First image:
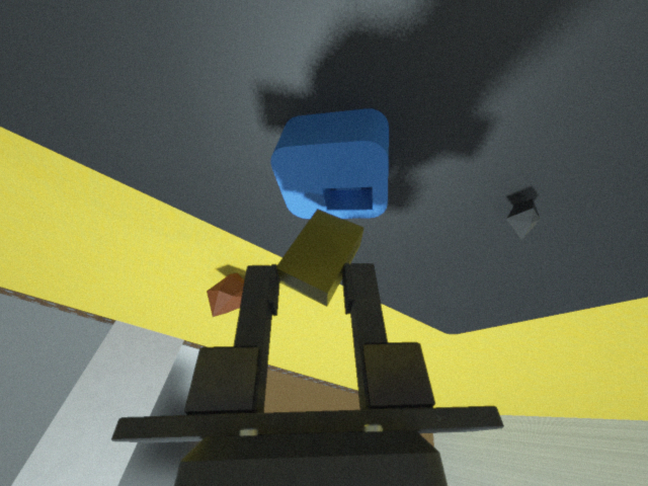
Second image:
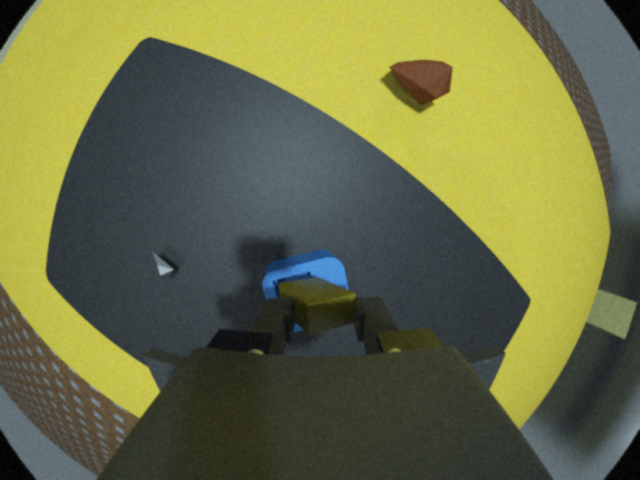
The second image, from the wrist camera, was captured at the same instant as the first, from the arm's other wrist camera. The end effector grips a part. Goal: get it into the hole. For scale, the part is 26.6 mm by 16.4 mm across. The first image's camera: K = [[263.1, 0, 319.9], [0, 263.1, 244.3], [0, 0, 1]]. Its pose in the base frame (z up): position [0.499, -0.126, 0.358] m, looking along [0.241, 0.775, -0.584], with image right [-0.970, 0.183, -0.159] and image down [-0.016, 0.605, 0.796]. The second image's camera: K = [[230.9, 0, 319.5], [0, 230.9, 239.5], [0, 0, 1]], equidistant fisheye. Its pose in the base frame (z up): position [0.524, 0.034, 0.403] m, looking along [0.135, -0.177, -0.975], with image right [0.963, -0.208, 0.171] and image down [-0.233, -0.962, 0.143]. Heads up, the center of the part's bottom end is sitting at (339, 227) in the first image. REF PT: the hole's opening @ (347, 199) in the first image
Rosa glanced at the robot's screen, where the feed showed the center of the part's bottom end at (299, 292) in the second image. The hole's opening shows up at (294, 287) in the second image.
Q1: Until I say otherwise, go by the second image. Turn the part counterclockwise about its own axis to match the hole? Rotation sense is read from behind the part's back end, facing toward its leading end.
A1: yes
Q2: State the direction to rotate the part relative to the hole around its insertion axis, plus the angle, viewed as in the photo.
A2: counterclockwise, 11.3°
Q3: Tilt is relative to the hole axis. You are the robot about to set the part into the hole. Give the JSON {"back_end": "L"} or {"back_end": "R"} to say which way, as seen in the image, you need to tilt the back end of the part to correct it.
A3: {"back_end": "L"}
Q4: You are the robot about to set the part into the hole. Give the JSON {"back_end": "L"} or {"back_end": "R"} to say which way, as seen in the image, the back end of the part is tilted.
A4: {"back_end": "R"}
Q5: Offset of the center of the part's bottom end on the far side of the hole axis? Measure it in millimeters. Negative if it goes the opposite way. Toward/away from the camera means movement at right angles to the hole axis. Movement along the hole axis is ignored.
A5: -2.6
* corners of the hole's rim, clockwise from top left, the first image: (321, 189), (371, 187), (372, 210), (327, 210)
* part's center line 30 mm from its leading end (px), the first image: (312, 271)
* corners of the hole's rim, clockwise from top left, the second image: (272, 280), (310, 271), (315, 293), (278, 302)
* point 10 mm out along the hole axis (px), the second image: (295, 292)
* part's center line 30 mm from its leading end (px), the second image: (323, 307)
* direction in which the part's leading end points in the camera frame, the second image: [-0.48, -0.07, 0.87]
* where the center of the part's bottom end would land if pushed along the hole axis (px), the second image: (297, 283)
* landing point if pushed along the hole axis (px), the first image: (343, 203)
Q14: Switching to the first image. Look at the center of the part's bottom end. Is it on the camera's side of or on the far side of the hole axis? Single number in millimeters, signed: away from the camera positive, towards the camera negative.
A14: 3.1
